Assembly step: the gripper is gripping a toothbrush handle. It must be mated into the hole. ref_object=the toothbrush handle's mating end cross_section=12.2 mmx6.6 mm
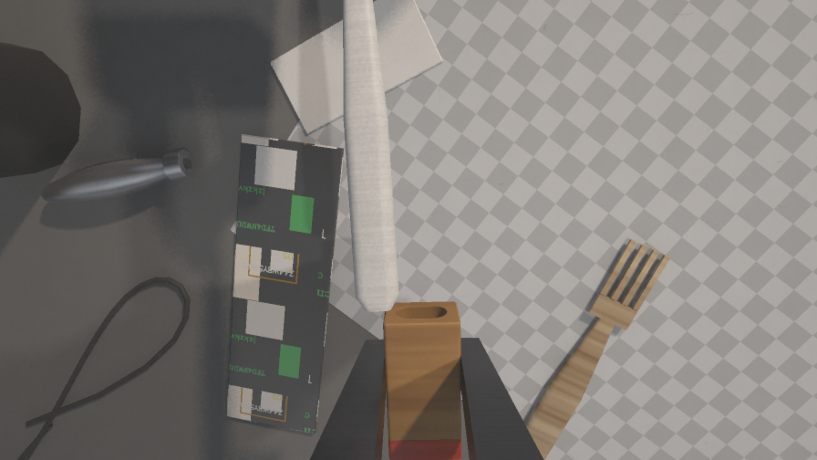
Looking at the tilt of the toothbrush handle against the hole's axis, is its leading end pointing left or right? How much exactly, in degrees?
2 degrees right

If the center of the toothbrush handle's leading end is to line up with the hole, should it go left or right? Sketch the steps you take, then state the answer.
Leading end at (378, 309), hole at (421, 311)
Gap along the axis ≈ 1.9 mm
Pushed straight in, it lands at (378, 316)
Its miss has a component of 43.0 px left
Scale that way ≈ 3.55 px/mm
Offset = 43.0 / 3.55 = 12.1 mm
Answer: right

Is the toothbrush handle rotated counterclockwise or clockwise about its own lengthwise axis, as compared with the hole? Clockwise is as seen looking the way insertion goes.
clockwise

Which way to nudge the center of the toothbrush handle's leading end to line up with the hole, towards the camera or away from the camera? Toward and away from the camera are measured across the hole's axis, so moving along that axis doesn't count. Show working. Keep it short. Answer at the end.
Leading end at (378, 309), hole at (421, 311)
Gap along the axis ≈ 1.9 mm
Pushed straight in, it lands at (378, 316)
Its miss has a component of 2.7 px towards the camera
Scale that way ≈ 1.43 px/mm
Offset = 2.7 / 1.43 = 1.9 mm
Answer: away

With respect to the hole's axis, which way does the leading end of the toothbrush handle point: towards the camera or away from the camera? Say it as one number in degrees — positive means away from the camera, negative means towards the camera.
-11

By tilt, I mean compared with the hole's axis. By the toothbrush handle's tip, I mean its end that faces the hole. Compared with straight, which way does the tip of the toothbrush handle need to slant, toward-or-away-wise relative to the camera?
Away from the camera

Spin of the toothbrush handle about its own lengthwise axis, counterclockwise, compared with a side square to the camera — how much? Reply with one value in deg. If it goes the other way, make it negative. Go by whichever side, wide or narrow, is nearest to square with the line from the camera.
-10

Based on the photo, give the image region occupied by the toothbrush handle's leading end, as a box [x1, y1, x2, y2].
[365, 308, 391, 311]

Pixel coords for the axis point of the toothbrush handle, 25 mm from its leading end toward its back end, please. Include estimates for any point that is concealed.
(372, 220)

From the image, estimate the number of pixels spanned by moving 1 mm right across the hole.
3.5

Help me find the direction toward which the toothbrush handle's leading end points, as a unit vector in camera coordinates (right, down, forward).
[0.06, 1.00, 0.05]

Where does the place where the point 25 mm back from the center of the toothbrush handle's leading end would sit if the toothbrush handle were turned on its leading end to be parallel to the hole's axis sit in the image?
(374, 222)
